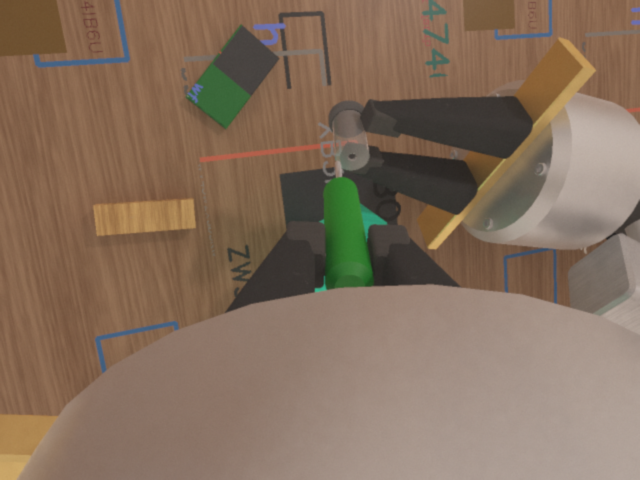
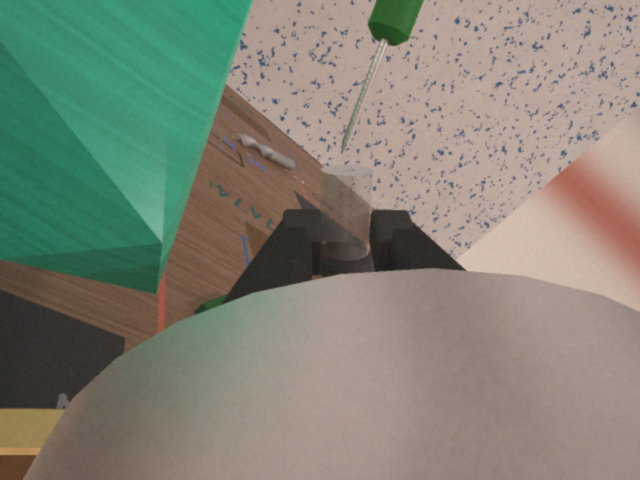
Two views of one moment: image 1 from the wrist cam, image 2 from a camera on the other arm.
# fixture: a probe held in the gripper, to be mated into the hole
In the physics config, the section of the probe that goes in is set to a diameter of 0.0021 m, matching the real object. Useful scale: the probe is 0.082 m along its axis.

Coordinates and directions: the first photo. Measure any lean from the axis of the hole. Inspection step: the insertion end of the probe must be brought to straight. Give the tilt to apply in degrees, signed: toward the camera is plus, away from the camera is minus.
21.1°

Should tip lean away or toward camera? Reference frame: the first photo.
toward

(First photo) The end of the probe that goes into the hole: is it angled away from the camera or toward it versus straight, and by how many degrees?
Away from the camera, 21.1°

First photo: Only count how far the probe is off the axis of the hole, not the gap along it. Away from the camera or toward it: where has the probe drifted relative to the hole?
Toward it

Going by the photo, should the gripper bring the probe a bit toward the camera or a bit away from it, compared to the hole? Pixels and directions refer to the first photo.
A bit away from the camera, 1.4 mm.

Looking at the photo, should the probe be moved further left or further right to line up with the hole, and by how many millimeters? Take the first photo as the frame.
Further right, 5.6 mm
